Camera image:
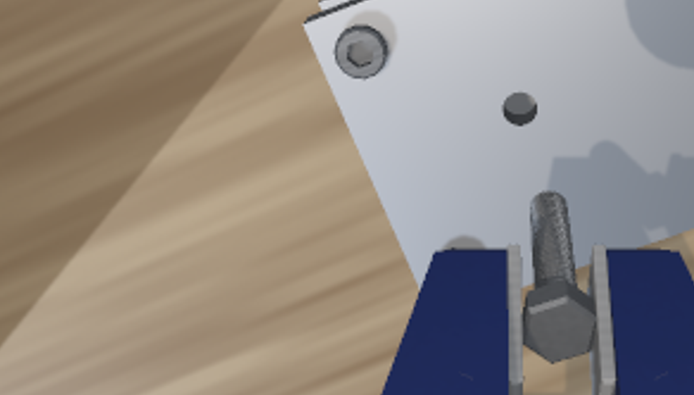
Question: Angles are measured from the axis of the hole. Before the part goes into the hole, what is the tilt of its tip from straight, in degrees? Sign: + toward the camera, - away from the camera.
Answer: +8°

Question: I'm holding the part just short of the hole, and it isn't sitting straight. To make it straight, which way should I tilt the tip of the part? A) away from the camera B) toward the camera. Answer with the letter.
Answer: A

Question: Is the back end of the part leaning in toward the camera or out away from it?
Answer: away

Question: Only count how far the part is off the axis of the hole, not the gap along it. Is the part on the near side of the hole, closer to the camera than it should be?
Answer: No

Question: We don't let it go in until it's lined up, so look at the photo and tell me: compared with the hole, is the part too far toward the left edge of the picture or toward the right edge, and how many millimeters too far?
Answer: Toward the right edge, 2.1 mm

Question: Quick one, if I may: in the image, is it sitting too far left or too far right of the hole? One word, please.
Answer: right

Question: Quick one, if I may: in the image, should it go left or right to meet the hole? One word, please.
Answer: left
